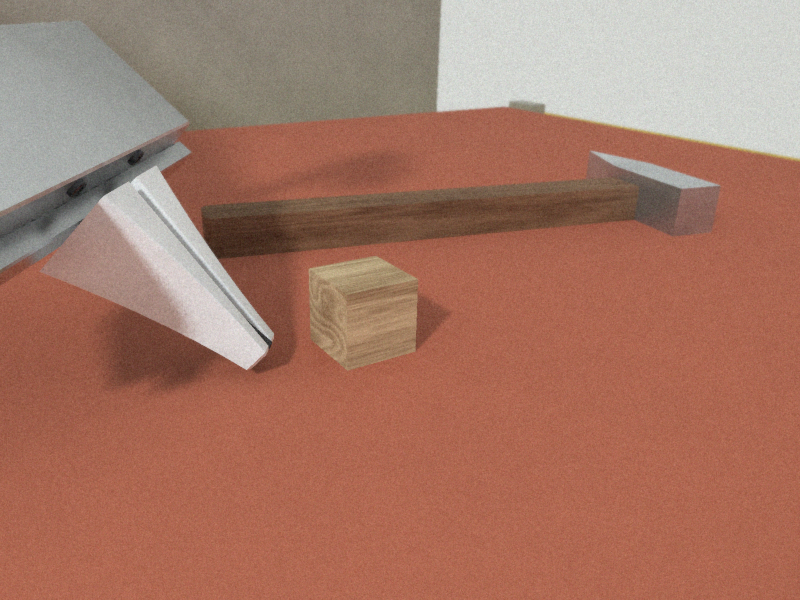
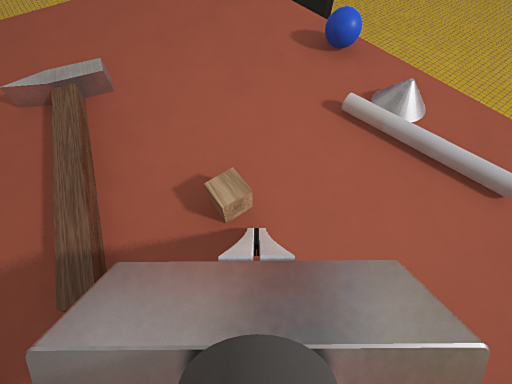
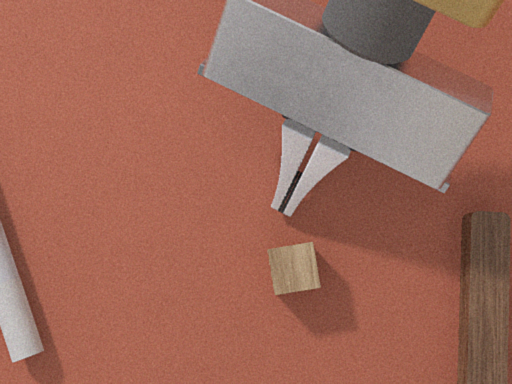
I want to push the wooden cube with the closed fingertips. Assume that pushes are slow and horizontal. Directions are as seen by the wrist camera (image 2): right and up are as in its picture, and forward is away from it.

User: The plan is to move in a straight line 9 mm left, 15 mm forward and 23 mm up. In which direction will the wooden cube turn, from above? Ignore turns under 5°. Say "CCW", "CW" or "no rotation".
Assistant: CCW
